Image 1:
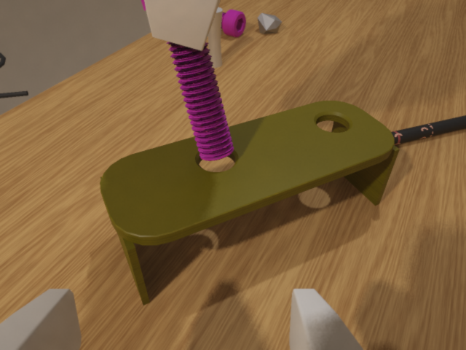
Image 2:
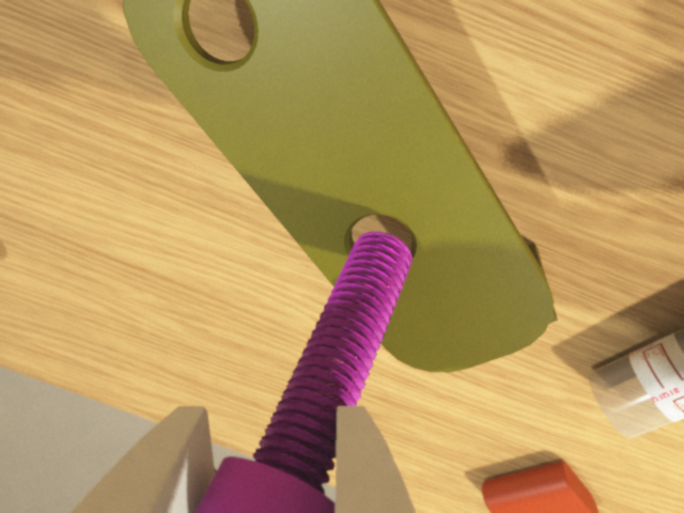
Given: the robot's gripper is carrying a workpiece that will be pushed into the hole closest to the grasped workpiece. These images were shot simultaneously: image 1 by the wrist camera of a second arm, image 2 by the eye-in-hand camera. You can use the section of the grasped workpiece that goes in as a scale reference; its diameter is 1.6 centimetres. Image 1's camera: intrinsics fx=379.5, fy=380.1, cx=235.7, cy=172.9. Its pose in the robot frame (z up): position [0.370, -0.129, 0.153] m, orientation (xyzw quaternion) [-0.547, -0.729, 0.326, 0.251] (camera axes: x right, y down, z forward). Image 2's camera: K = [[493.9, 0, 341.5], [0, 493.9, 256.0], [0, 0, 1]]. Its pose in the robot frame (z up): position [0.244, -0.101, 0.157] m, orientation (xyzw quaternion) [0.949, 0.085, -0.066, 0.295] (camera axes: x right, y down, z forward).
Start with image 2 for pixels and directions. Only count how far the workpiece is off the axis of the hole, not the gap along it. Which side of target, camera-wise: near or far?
Near.
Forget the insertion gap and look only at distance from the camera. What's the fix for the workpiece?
Move it away from the camera.
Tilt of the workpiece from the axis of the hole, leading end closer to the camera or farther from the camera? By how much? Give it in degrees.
16° closer
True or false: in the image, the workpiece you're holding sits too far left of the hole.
False
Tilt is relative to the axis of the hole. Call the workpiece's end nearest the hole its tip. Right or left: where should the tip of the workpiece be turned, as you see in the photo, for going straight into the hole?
left
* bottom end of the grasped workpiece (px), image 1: (217, 153)
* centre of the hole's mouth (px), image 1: (216, 157)
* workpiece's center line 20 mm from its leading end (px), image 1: (205, 110)
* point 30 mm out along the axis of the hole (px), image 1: (215, 99)
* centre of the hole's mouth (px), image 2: (379, 244)
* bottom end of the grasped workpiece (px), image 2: (383, 251)
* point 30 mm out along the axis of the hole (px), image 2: (364, 316)
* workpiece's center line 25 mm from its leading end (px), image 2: (351, 327)
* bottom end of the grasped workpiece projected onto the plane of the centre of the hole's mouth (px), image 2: (385, 243)
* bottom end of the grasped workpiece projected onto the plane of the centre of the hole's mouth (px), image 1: (217, 159)
